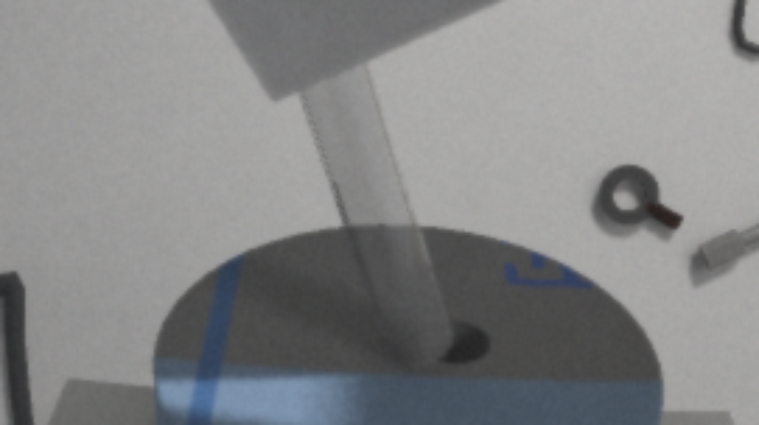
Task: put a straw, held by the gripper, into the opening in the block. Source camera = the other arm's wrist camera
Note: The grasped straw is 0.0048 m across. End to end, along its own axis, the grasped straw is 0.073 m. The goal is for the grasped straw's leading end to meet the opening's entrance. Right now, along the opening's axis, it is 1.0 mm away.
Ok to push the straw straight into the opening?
Not yet. Tilt the straw's rear end 15 deg right and 13 deg to the far side, pivoting on its leading end. Move the straw 2.5 mm right and 1.7 mm to the far side. Then guide it straight in.
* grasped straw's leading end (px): [419, 342]
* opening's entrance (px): [454, 341]
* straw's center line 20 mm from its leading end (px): [353, 139]
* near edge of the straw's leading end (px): [419, 366]
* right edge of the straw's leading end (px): [452, 339]
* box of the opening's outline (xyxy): [417, 320, 490, 363]
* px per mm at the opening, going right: 13.4
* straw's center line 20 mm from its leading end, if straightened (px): [439, 101]
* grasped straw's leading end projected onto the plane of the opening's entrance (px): [419, 352]
